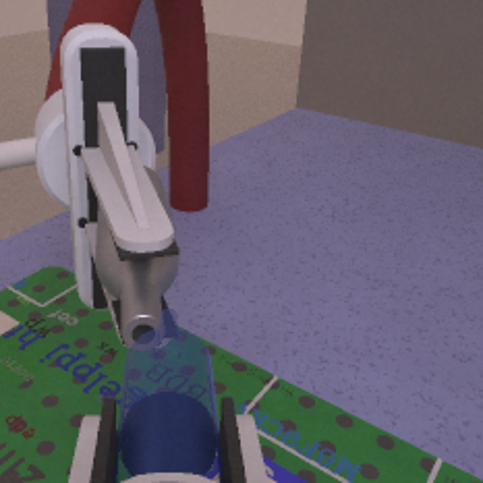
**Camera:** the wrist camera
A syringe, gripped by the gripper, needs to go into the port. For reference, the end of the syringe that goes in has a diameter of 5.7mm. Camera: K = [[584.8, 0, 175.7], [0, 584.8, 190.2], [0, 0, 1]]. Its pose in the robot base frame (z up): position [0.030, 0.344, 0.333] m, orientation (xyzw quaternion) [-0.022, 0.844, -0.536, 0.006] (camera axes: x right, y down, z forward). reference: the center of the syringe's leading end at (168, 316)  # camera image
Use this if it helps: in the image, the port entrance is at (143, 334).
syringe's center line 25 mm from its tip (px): (168, 377)
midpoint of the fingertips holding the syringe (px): (168, 433)
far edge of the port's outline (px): (144, 344)
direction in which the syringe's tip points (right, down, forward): [-0.01, -0.34, 0.94]
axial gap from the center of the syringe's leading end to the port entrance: 2.1 mm
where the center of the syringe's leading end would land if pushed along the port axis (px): (167, 311)
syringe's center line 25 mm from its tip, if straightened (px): (178, 379)
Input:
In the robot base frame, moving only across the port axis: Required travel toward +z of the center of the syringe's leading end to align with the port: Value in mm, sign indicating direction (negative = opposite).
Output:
-6.7
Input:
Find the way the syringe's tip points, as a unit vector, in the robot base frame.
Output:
[0.05, -0.99, -0.09]
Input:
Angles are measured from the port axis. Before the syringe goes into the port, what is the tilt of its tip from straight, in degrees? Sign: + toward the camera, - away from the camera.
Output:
-2°
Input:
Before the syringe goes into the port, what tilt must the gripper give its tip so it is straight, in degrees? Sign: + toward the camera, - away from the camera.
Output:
+2°
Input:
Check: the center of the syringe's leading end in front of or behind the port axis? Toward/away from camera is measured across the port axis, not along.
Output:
in front
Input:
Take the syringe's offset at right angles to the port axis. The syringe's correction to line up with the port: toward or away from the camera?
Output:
Away
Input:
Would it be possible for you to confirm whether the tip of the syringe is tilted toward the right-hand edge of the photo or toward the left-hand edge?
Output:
It is tilted toward the right-hand edge.
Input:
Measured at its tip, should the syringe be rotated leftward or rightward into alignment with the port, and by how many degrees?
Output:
Leftward, 5°
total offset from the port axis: 9.3 mm
